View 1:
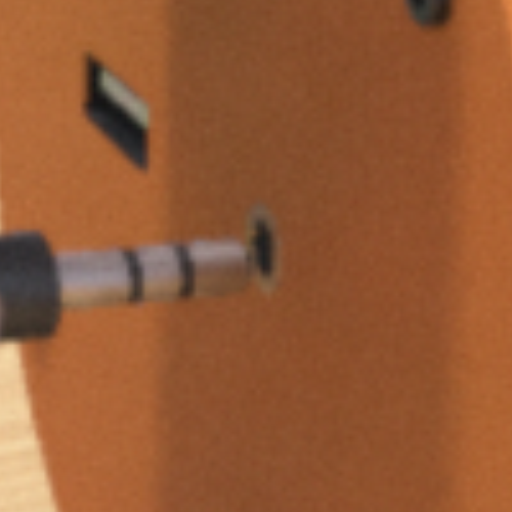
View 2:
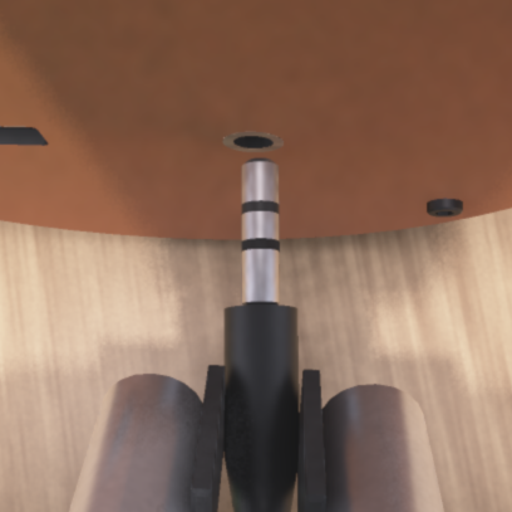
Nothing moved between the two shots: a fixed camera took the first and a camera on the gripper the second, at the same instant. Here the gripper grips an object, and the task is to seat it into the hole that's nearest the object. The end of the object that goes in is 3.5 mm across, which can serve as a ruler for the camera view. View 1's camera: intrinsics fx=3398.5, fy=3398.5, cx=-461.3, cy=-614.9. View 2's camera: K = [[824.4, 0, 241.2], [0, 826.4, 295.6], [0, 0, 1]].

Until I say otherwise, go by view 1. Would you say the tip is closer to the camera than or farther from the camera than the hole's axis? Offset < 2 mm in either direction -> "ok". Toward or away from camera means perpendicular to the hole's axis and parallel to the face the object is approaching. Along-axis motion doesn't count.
ok
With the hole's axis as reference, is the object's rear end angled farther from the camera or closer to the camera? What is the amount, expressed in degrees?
2° closer
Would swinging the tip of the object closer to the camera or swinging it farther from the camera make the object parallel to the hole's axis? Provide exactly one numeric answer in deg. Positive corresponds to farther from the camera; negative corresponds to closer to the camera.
-2
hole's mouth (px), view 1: (263, 248)
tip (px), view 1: (244, 265)
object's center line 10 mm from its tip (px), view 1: (99, 279)
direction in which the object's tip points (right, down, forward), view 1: [0.97, -0.02, 0.24]
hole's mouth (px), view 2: (253, 142)
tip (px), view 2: (259, 161)
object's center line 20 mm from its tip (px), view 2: (261, 375)
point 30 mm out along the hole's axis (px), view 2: (242, 469)
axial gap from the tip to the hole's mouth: 1.6 mm
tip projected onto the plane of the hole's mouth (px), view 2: (260, 145)
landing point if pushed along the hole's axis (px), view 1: (267, 263)
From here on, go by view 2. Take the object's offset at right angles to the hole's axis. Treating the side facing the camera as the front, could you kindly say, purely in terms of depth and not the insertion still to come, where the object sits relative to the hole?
Behind it
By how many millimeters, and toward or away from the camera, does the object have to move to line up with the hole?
0.8 mm toward the camera.
